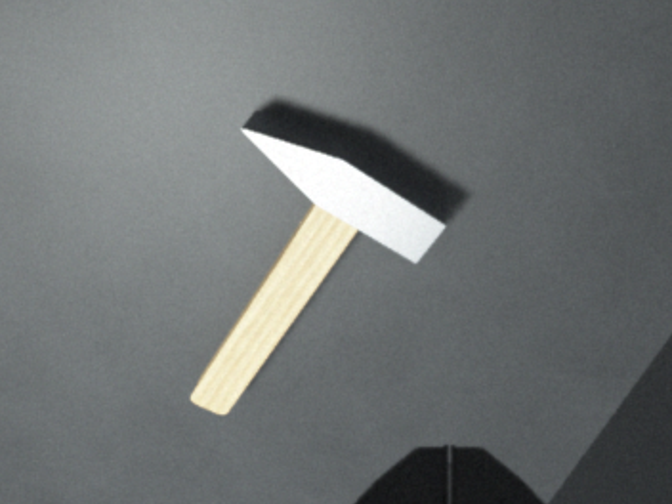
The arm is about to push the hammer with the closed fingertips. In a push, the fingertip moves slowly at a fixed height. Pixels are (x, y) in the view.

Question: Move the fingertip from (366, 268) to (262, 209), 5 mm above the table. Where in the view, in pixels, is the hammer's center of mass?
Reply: (352, 203)

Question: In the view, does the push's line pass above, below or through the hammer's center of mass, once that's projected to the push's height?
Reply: Below it

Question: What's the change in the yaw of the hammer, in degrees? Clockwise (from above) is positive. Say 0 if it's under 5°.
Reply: 50
